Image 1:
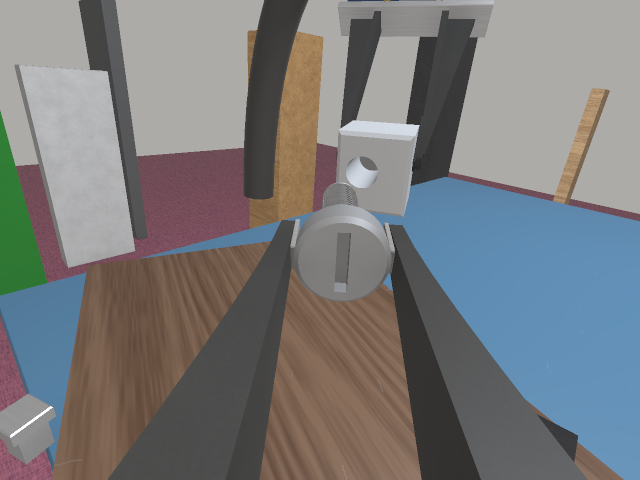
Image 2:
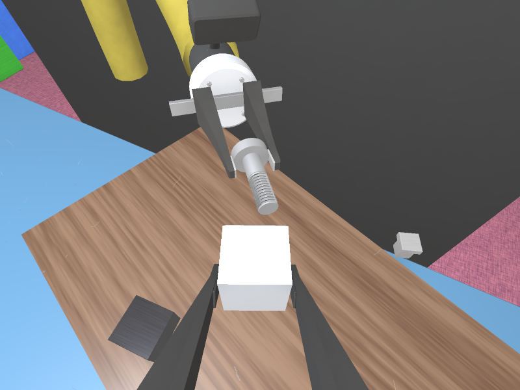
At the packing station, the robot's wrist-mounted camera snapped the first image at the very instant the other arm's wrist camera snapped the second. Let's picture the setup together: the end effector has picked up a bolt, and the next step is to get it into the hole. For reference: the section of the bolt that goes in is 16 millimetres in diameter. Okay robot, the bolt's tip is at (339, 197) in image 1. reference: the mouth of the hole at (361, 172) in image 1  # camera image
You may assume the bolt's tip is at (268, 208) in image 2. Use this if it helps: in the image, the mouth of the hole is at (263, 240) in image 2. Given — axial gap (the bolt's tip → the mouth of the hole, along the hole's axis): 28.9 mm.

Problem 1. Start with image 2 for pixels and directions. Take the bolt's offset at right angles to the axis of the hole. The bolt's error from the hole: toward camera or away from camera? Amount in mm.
Away from camera, 4.8 mm.
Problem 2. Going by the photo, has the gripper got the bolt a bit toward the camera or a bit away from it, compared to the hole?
A bit away from the camera, 4.8 mm.
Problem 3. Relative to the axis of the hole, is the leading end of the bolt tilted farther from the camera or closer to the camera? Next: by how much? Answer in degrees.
farther, 2.2°
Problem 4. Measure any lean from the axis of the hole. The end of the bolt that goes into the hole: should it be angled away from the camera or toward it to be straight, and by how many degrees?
Toward the camera, 2.2°
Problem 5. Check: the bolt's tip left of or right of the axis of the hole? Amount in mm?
right, 4.0 mm
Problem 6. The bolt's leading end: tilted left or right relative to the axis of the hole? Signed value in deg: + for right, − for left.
15.1
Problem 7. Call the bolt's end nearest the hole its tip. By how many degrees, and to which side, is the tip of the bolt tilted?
15.1° to the right
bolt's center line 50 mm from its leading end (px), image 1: (341, 246)
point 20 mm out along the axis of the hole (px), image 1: (353, 183)
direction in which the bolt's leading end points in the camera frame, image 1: [0.04, -0.43, 0.90]
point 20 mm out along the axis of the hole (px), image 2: (263, 215)
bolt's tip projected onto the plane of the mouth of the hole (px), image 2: (269, 244)
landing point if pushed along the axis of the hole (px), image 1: (353, 180)
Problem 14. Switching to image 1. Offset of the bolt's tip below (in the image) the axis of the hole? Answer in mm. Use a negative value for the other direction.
4.5
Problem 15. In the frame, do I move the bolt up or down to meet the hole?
up
